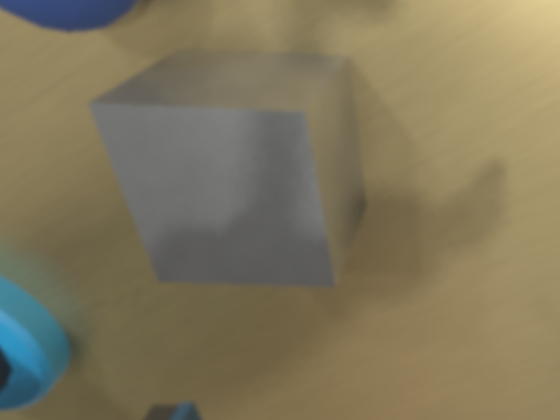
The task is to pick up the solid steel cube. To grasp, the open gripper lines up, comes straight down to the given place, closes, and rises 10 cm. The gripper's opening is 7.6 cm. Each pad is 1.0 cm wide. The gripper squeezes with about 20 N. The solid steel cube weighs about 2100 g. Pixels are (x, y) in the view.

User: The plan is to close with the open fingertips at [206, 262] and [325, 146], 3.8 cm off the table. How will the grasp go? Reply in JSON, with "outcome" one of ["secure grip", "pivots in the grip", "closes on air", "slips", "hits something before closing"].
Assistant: {"outcome": "hits something before closing"}
